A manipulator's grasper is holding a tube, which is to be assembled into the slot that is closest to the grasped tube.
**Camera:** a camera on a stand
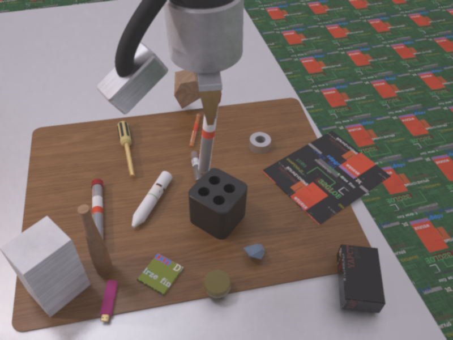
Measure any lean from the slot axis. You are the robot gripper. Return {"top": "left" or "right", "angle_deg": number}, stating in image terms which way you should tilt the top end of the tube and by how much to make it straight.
{"top": "left", "angle_deg": 6}
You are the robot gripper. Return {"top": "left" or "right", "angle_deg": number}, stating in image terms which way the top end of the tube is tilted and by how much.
{"top": "right", "angle_deg": 6}
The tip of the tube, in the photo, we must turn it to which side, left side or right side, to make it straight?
right
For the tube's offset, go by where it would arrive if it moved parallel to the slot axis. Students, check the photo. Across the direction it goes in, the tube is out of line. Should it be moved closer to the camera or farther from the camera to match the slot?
Farther
